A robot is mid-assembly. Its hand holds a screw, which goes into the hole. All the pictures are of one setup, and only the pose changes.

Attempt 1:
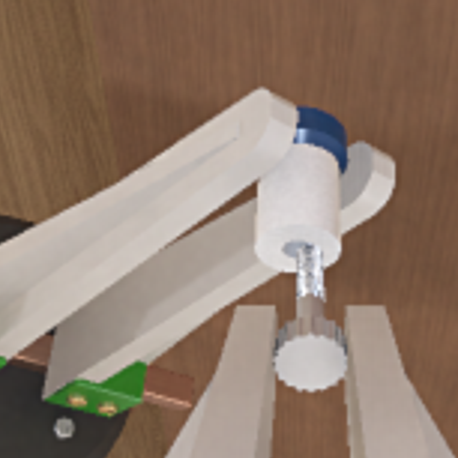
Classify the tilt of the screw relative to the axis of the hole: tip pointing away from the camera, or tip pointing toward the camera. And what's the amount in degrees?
Away, 22°

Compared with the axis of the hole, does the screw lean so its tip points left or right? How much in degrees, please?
0°
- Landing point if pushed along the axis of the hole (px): [309, 249]
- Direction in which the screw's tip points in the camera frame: [-0.03, -0.52, 0.85]

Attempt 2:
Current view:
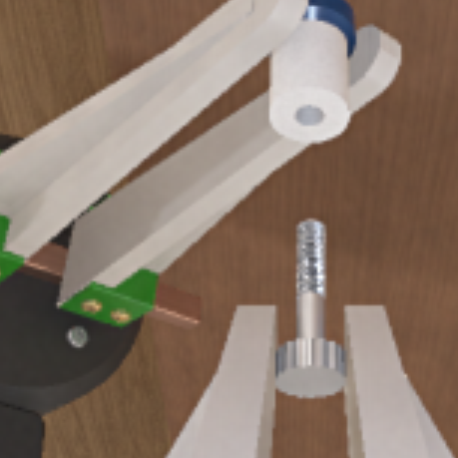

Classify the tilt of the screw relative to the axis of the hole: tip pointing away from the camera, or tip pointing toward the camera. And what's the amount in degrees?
0°

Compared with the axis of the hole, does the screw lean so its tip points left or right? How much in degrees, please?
0°
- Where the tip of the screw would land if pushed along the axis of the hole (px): [311, 115]
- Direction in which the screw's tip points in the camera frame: [-0.01, -0.80, 0.60]

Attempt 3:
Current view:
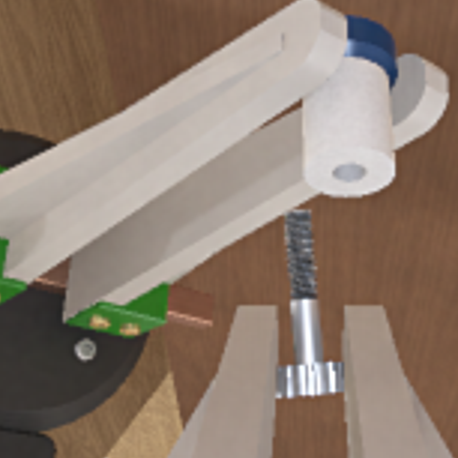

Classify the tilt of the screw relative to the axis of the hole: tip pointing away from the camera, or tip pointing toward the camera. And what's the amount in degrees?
Toward, 20°

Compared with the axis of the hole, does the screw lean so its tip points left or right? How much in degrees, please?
Left, 3°
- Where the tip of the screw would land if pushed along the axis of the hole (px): [296, 175]
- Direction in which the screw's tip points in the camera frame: [-0.09, -0.98, 0.19]

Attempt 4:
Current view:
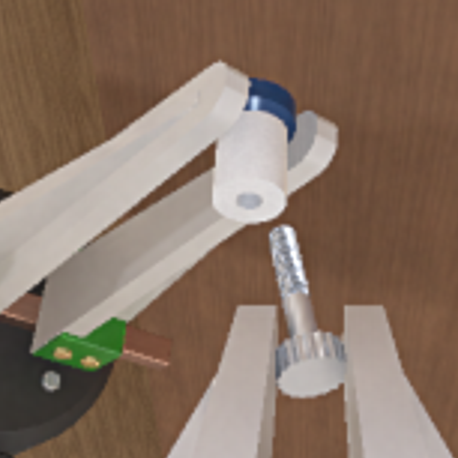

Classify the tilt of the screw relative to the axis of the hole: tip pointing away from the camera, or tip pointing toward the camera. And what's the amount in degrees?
Away, 6°

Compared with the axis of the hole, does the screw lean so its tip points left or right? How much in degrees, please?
Left, 11°
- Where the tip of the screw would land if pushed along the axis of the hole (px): [284, 134]
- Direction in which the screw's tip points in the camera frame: [-0.21, -0.73, 0.65]

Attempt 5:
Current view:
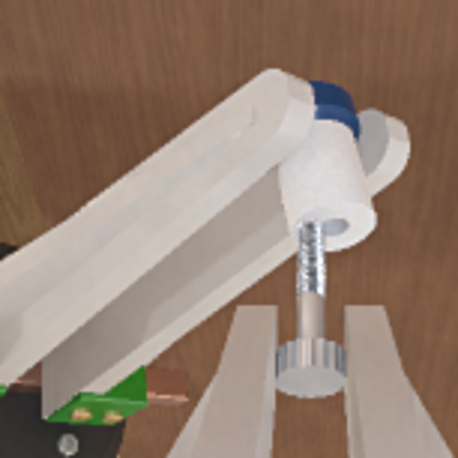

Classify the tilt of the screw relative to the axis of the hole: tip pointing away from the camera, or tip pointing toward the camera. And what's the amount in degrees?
Away, 4°

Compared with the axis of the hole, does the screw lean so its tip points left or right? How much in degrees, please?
Right, 10°
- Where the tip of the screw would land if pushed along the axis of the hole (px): [310, 224]
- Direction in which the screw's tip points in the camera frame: [-0.01, -0.80, 0.60]

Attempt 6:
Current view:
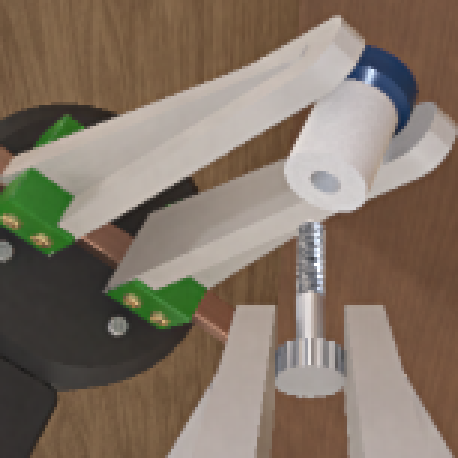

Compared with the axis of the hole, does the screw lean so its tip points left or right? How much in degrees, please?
Left, 19°
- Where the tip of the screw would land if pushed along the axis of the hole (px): [326, 193]
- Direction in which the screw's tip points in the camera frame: [-0.01, -0.80, 0.60]

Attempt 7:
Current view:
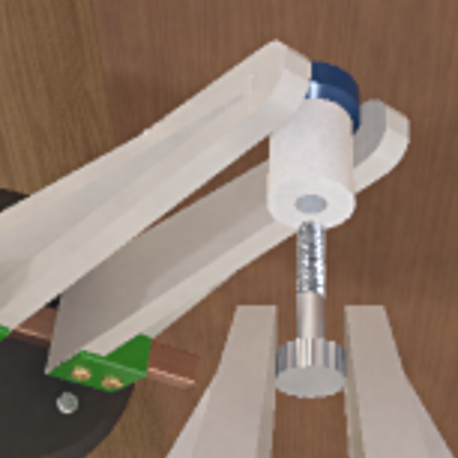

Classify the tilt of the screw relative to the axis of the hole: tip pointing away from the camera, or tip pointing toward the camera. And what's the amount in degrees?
0°

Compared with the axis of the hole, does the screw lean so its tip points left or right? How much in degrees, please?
0°
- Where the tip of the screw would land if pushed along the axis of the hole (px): [311, 204]
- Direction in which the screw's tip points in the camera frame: [-0.01, -0.80, 0.60]
